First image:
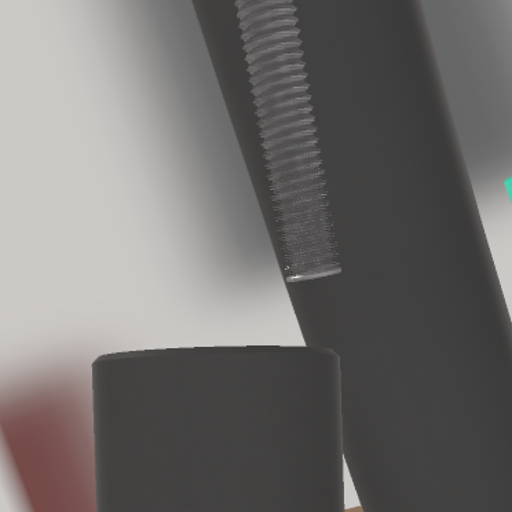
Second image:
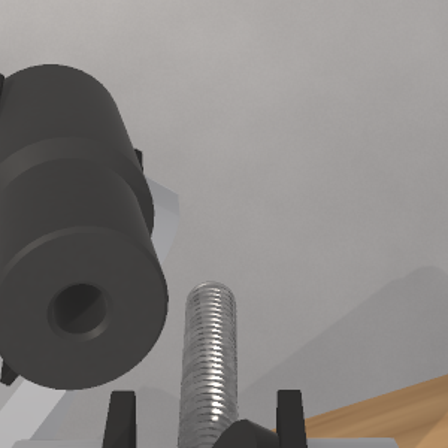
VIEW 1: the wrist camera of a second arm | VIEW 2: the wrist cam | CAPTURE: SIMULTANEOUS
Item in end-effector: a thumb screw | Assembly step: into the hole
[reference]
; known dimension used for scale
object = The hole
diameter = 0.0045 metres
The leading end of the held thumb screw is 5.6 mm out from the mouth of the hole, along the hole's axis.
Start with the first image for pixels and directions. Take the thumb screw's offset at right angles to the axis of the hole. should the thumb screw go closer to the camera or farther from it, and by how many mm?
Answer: closer to the camera, 8 mm
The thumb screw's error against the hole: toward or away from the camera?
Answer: Away
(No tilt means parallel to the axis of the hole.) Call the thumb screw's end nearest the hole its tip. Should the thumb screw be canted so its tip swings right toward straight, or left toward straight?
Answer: Left
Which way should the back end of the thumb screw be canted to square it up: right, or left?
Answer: It should be canted right.
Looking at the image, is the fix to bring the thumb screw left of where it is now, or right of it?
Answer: The fix is to bring it left.
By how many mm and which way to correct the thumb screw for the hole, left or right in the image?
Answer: 6 mm left
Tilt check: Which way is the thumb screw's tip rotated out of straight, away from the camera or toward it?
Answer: The tip is rotated 9.4° away from the camera.
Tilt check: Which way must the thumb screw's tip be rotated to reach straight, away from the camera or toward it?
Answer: The tip must be rotated 9.4° toward the camera.
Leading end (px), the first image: [314, 277]
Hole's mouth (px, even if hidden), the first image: [216, 354]
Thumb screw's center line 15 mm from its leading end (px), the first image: [273, 52]
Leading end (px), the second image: [211, 302]
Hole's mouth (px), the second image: [80, 311]
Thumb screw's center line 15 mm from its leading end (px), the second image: [208, 426]
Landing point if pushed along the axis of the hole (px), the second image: [197, 269]
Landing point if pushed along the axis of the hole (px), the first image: [316, 358]
